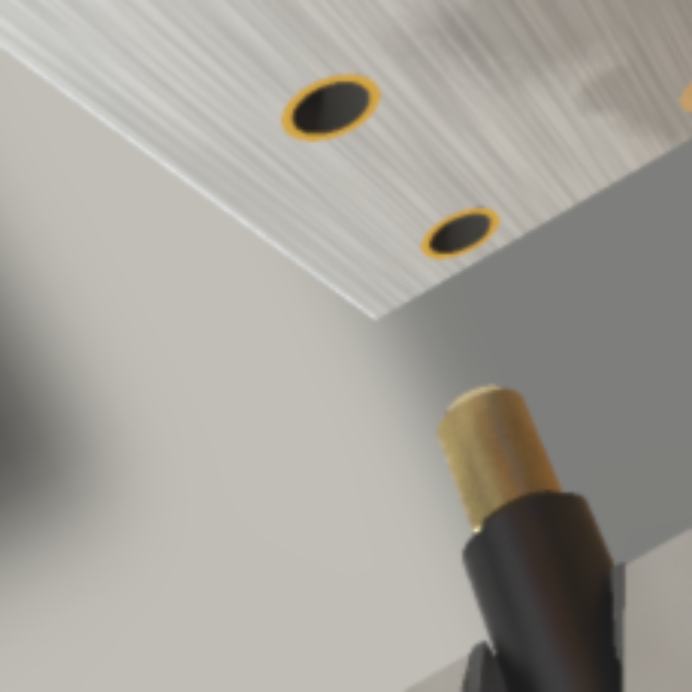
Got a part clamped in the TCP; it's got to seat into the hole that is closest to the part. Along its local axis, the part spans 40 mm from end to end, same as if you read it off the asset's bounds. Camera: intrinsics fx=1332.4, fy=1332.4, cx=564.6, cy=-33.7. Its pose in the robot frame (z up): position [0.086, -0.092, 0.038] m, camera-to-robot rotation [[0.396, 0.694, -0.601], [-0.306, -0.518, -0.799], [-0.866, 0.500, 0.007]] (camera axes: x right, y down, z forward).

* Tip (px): [476, 405]
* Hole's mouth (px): [331, 108]
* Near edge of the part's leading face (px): [471, 390]
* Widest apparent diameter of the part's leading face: 65 px
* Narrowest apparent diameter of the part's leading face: 31 px
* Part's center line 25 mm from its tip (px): [570, 646]
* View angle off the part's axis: 62°
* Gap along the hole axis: 42.6 mm
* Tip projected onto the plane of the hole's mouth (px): [350, 90]
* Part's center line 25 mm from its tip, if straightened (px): [575, 653]
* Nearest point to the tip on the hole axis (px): [452, 424]
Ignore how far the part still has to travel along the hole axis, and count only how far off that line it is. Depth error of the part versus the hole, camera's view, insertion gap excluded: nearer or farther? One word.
nearer
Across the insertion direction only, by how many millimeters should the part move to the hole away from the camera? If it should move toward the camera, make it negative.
+1.9 mm
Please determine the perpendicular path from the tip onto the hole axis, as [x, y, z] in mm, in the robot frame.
[0.0, -1.2, 3.3]
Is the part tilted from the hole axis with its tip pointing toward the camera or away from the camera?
Away
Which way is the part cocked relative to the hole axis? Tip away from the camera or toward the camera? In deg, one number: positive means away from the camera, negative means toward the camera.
+6
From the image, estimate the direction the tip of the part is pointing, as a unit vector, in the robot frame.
[-0.99, -0.10, 0.02]
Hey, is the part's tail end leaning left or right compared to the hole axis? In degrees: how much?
0°
